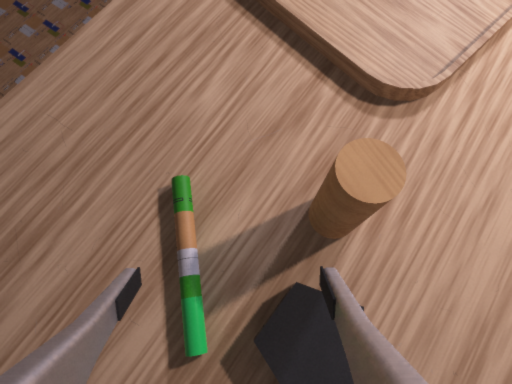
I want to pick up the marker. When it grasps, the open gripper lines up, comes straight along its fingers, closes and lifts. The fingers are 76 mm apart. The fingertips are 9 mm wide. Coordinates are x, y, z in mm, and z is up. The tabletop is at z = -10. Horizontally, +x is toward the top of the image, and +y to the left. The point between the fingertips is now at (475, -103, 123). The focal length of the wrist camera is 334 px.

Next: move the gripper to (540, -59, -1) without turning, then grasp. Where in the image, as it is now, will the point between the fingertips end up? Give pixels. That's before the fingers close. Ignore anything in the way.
(189, 209)

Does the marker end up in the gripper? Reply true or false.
true

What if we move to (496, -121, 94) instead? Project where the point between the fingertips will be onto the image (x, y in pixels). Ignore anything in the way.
(269, 241)

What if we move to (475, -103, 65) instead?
(237, 284)

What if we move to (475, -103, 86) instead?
(235, 282)

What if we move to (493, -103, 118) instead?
(232, 237)
